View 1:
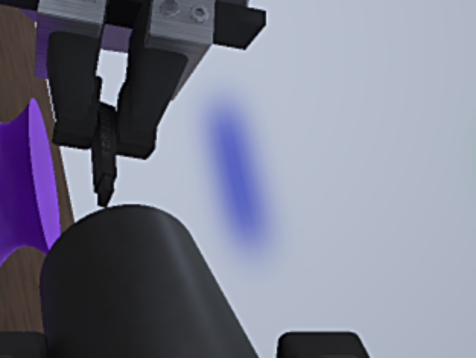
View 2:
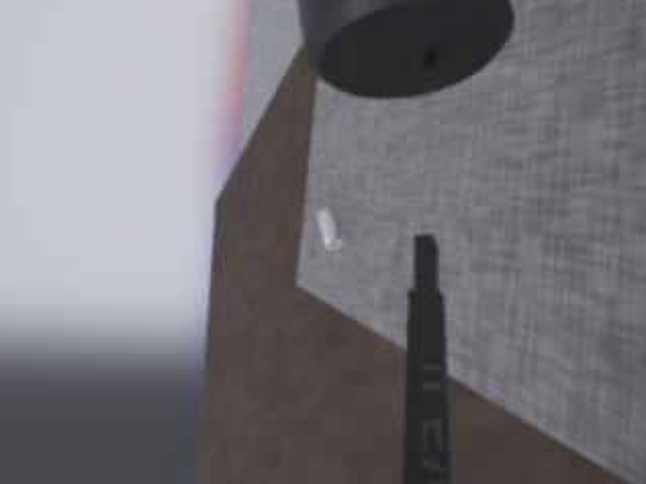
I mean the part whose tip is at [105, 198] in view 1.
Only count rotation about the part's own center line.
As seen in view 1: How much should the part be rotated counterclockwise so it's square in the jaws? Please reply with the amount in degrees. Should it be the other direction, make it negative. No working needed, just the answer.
12

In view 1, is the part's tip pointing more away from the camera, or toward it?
Toward

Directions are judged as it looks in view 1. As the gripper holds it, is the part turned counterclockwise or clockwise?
Clockwise
